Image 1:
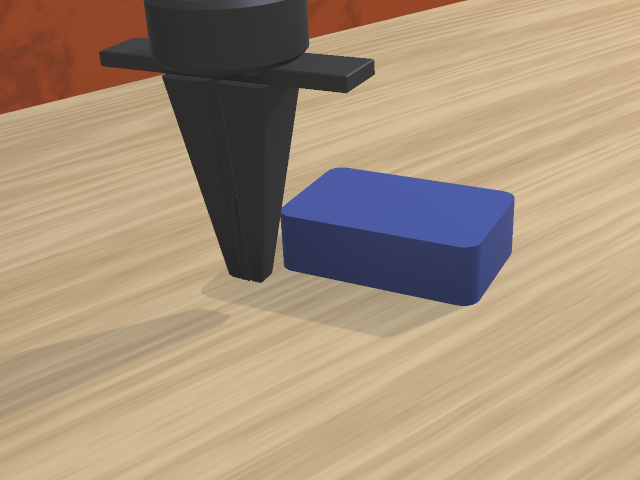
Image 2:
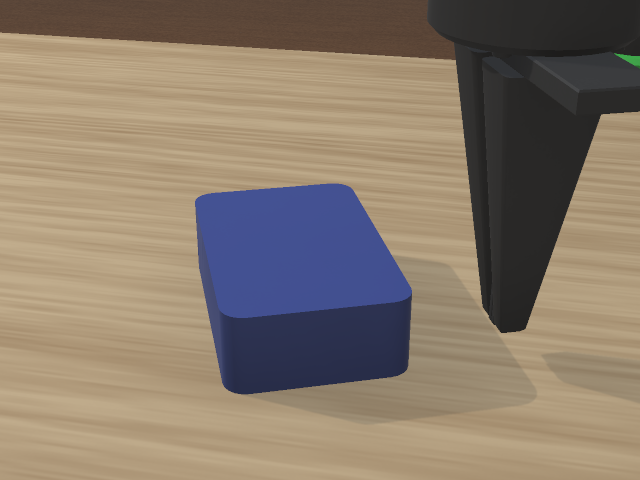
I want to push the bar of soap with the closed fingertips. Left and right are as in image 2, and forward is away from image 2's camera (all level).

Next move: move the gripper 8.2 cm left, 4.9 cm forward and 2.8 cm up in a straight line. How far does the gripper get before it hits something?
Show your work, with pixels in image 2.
Path of the gripper's tip: [503, 320] to [245, 173]
Height above the table: 1.2 cm to 4.0 cm
After 3.6 cm, a finger hits the bar of soap at [392, 256].
Answer: About 3.6 cm
